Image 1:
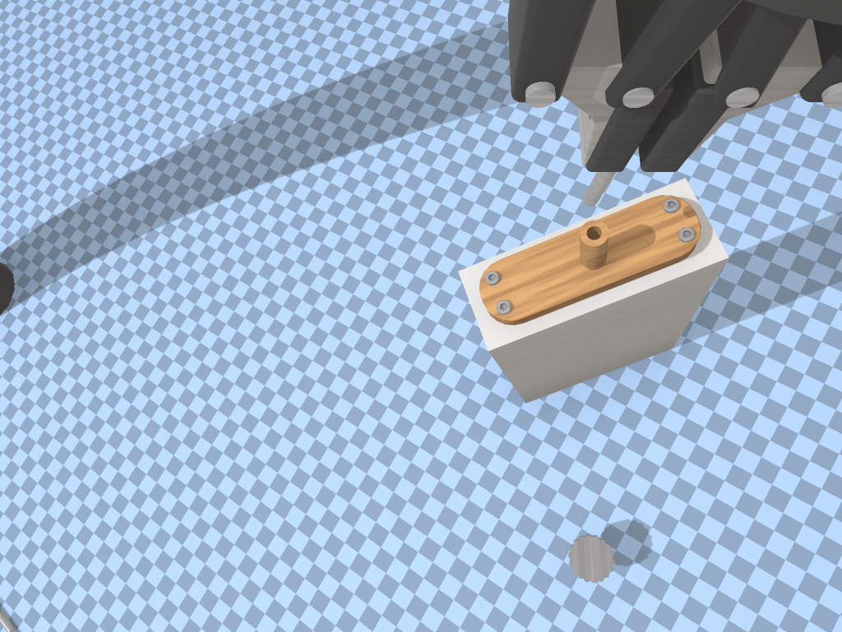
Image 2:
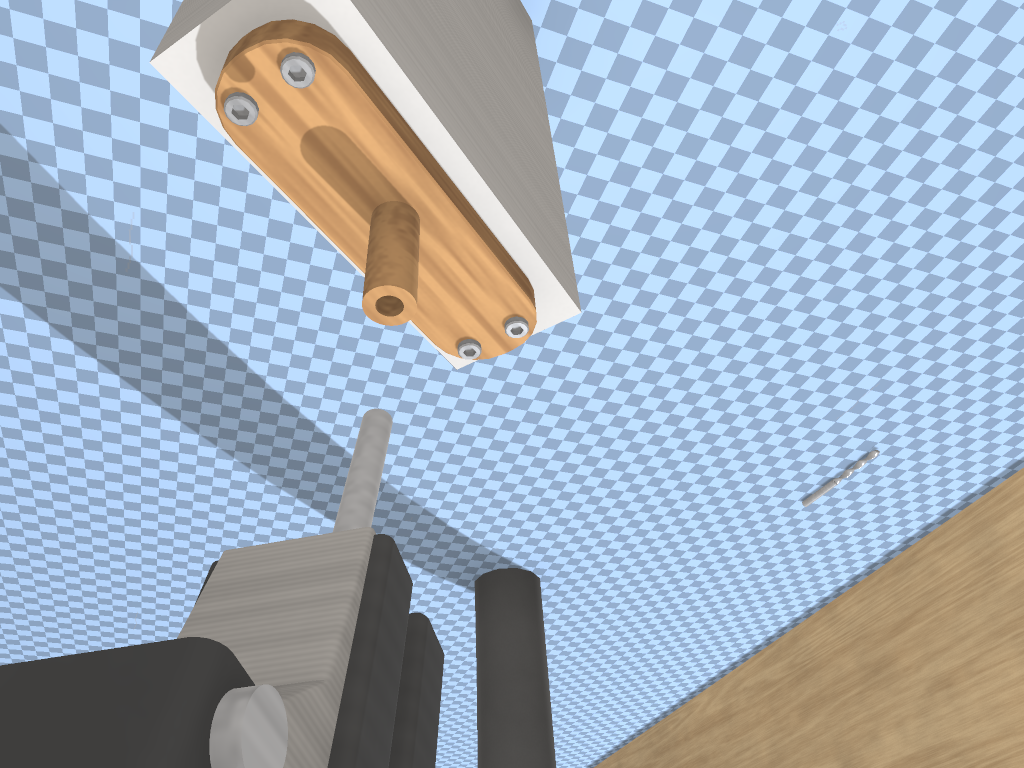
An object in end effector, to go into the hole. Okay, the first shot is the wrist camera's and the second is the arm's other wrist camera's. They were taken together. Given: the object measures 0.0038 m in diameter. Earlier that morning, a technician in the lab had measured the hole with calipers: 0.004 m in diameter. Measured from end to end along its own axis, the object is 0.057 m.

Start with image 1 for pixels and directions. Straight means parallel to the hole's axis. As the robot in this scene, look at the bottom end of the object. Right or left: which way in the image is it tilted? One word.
left
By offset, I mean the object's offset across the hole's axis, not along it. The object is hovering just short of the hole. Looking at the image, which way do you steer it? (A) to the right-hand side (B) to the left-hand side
A
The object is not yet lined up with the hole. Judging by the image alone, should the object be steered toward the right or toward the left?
Toward the right
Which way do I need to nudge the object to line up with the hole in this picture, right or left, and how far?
Right, 1 mm
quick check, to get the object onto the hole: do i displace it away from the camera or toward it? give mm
toward the camera, 1 mm
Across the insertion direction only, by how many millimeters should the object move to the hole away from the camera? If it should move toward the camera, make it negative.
-1 mm
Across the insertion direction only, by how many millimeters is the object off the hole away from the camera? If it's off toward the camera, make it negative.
+1 mm
